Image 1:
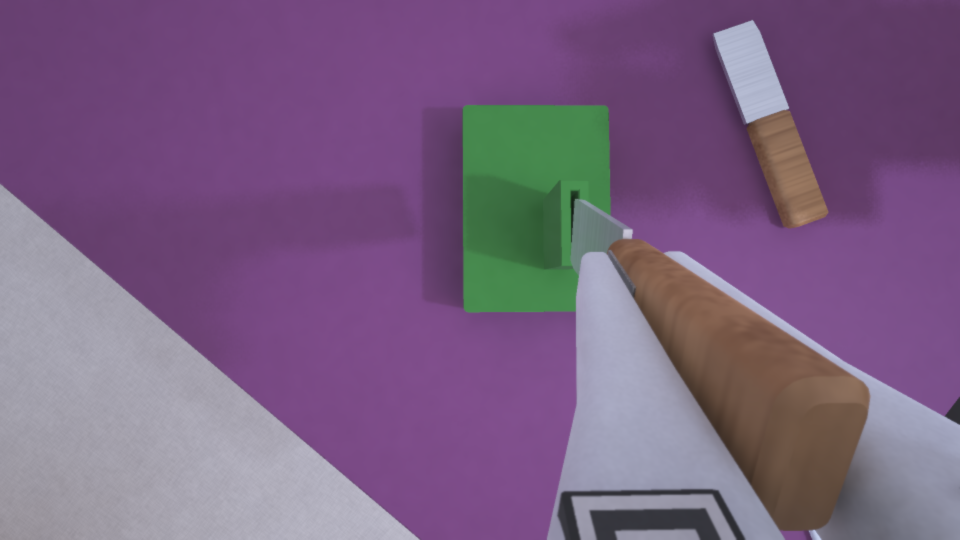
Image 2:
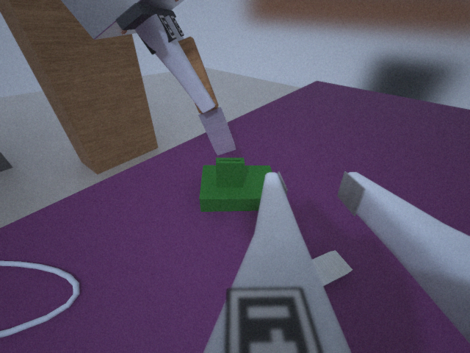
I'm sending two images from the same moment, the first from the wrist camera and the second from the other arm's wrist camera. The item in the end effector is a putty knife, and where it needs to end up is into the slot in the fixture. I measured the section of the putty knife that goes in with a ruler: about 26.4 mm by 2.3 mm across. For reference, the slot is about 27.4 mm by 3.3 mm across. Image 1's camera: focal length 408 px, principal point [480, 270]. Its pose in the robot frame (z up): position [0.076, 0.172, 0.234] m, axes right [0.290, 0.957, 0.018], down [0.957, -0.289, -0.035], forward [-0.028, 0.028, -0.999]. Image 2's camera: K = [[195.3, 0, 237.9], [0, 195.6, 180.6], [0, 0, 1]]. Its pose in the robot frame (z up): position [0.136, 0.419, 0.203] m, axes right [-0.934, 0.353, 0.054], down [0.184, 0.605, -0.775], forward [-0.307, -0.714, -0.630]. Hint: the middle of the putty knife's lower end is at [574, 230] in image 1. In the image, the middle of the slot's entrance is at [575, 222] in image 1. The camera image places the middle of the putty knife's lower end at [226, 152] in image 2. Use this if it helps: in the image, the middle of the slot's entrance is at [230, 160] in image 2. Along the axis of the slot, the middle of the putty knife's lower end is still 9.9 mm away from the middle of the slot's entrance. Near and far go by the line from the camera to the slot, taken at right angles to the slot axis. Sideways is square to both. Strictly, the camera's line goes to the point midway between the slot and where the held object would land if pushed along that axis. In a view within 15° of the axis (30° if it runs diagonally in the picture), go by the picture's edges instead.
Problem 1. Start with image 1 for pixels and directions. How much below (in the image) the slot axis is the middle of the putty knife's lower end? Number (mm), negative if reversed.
2.5
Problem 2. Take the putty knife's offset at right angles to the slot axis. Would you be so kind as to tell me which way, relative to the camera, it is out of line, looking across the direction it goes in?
Toward the camera
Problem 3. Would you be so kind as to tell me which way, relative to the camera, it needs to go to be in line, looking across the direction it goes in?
Away from the camera
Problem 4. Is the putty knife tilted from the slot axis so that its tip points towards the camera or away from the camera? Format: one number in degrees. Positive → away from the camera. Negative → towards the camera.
10.8
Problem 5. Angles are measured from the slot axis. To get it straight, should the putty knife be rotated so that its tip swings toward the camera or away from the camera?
Toward the camera
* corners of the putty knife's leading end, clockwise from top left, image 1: [574, 199], [577, 199], [573, 259], [570, 259]
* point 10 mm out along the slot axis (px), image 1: [581, 218]
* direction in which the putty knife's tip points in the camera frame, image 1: [-0.01, -0.32, 0.95]
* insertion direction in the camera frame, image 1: [-0.02, 0.03, 1.00]
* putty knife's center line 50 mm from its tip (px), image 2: [211, 115]
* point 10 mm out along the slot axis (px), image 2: [230, 153]
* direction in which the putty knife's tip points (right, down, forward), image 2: [0.30, 0.73, 0.62]
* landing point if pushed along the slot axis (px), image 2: [226, 158]
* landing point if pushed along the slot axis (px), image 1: [568, 233]
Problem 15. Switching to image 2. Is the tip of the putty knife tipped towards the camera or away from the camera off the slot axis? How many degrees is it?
away, 0.7 degrees
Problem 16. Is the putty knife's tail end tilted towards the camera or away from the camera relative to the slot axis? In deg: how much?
towards, 0.7 degrees
